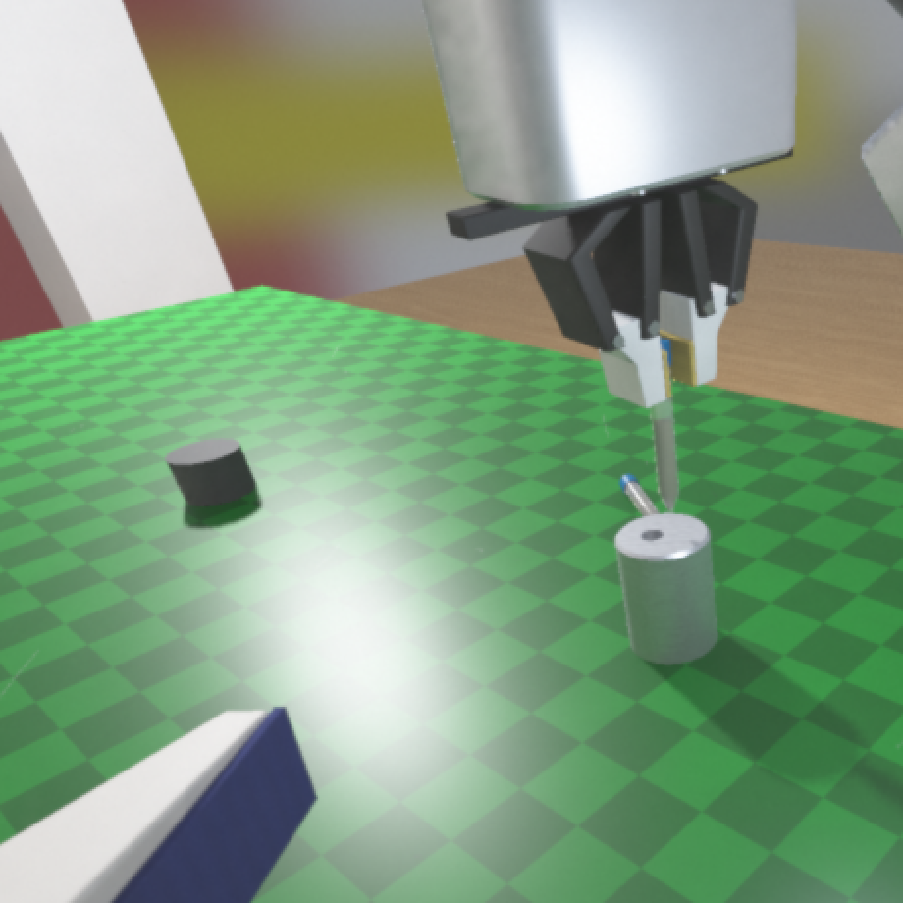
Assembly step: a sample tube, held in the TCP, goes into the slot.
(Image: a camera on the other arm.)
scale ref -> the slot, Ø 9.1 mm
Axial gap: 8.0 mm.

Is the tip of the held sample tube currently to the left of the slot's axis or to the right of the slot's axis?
Right
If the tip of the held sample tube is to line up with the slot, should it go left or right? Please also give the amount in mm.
Left, 8.3 mm
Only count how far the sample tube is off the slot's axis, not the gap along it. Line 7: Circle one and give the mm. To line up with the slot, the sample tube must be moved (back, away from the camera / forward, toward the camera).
Forward, toward the camera, 3.4 mm
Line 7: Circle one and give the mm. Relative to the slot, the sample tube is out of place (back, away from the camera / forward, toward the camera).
Back, away from the camera, 3.4 mm
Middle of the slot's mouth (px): [651, 535]
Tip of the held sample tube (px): [670, 511]
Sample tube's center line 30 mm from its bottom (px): [663, 433]
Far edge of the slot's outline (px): [651, 529]
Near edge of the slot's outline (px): [652, 540]
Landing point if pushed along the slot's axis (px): [672, 529]
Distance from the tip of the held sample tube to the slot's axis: 8.9 mm
